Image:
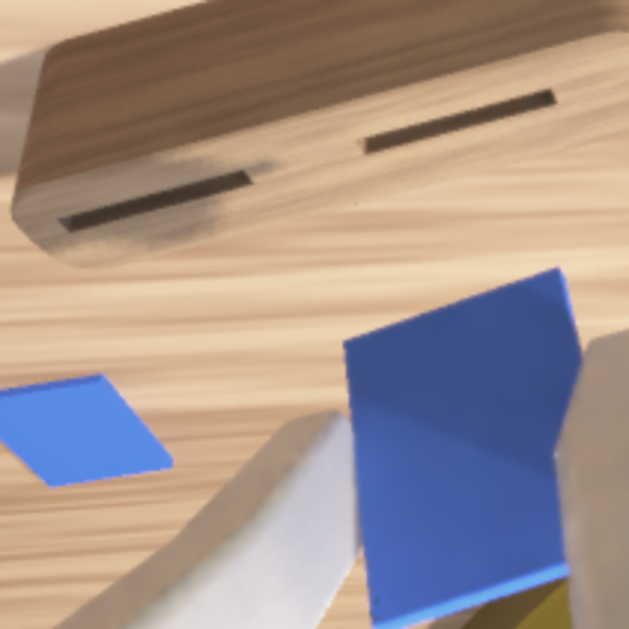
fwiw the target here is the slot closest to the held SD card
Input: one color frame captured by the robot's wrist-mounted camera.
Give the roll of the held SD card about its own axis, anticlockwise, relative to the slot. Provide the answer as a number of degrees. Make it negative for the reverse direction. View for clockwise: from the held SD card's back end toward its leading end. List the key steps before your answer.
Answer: Across its leading end, its midline runs from (347, 344) to (561, 270)
Matched to the slot, that would run from (345, 342) to (563, 272)
So it's rolled about 2° anticlockwise
=> 2
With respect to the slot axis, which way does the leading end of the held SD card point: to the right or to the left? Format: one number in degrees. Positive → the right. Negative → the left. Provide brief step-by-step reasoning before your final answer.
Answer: Leading end at (453, 307)
30 mm back along its center line: (496, 572)
If it were straight, that would be at (465, 573)
The difference has a component of 31.4 px to the right
At about 11.19 px/mm, that's 31.4 / 11.19 = 2.8 mm
Its back end leans asin(2.8 / 30) = 5° that way, so its leading end points to the left
=> -5
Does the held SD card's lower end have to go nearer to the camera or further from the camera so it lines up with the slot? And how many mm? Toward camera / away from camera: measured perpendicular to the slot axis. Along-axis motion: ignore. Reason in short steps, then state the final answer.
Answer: Leading end at (453, 307), slot at (456, 122)
Gap along the axis ≈ 30.4 mm
Pushed straight in, it lands at (445, 100)
Its miss has a component of 21.9 px nearer to the camera
Scale that way ≈ 6.04 px/mm
Offset = 21.9 / 6.04 = 3.6 mm
=> Further, 3.6 mm
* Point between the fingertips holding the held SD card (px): (482, 431)
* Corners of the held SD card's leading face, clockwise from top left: (342, 339), (558, 264), (565, 275), (351, 349)
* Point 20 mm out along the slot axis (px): (462, 251)
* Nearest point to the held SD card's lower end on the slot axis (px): (466, 327)
